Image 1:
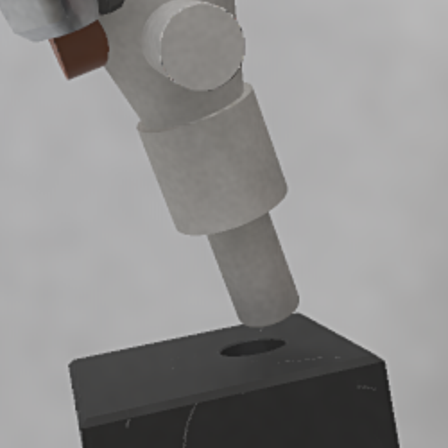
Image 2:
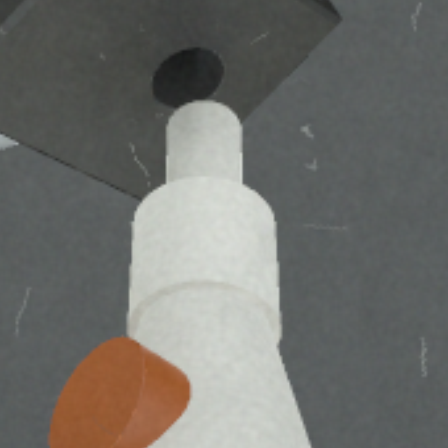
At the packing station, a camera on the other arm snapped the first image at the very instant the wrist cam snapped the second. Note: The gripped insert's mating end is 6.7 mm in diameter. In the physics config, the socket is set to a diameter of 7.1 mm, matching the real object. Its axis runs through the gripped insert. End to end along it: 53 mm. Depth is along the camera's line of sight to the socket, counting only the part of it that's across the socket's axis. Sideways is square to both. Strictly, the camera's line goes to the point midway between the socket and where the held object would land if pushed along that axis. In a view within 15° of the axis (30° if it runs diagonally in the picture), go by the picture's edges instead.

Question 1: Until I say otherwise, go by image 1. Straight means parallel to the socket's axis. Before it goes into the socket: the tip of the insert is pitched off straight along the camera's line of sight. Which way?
Away from the lens
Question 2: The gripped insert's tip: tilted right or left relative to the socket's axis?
Right
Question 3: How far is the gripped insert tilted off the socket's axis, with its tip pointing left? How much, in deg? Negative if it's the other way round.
-10.0
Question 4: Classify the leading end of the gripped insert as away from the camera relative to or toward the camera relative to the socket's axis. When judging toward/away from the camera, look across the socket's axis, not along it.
Toward
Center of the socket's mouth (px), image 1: [252, 346]
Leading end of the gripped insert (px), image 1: [269, 309]
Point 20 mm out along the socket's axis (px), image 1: [221, 158]
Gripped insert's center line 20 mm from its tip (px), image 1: [205, 136]
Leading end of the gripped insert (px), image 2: [204, 126]
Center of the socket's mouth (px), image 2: [188, 79]
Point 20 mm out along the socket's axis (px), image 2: [266, 233]
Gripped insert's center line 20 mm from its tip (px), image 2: [204, 299]
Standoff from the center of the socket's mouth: 3.7 mm
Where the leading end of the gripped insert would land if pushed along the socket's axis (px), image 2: [191, 100]
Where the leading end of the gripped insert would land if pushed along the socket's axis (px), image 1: [275, 345]
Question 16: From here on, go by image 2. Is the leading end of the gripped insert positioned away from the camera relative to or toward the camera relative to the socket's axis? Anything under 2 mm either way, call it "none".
Away
